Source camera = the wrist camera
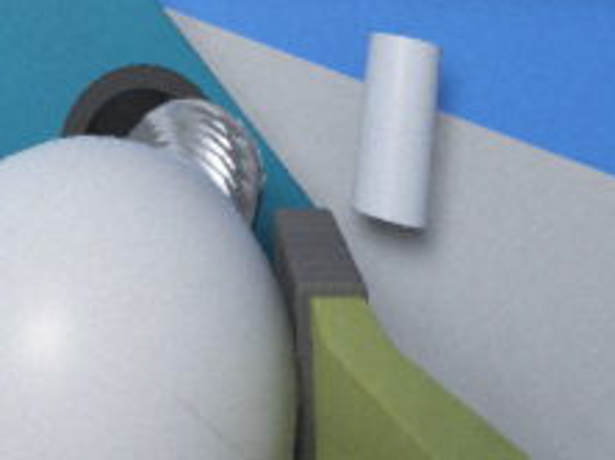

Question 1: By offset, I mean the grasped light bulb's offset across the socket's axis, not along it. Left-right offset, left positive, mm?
-9.7 mm

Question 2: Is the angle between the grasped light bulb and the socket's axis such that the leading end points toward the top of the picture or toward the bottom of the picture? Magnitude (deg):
up, 16°

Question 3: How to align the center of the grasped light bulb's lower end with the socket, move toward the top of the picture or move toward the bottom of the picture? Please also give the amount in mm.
down, 0.4 mm

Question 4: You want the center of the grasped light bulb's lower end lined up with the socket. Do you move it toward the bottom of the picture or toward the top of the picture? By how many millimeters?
down, 0.4 mm

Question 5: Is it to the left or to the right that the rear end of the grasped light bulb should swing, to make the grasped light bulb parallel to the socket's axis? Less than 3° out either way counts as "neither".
right
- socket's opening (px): [142, 154]
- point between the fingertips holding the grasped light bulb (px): [96, 298]
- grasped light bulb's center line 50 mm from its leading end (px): [103, 333]
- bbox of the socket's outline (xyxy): [81, 87, 204, 224]
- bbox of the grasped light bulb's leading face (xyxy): [135, 101, 260, 233]
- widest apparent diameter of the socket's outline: 136 px
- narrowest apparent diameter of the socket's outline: 123 px
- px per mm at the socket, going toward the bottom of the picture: 5.0
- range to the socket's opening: 18.5 cm

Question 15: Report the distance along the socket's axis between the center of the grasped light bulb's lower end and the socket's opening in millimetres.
Hard to tell when looking along the axis: probably 25 to 45 mm. A look from the side would help.
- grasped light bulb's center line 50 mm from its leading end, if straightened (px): [226, 213]
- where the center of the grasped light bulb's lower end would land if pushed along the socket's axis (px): [186, 151]
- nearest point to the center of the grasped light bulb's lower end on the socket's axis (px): [143, 169]
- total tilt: 24°
